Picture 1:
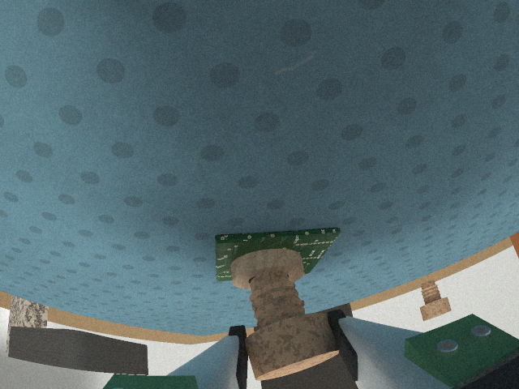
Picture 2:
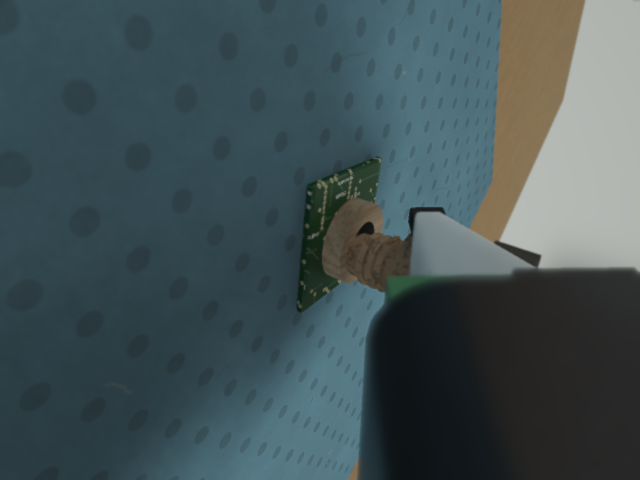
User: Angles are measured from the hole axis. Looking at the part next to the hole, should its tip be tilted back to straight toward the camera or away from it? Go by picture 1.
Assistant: Its tip should be tilted back toward the camera.

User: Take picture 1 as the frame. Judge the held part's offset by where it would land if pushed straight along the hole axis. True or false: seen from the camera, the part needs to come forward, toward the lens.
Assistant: False

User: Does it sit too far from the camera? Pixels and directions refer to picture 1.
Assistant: No.

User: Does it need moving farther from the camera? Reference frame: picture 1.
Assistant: Yes.

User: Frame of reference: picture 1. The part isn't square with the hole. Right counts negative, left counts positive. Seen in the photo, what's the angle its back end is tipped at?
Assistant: -9.3°

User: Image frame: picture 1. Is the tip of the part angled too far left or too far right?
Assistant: Too far left

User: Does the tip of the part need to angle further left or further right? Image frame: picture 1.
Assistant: Further right
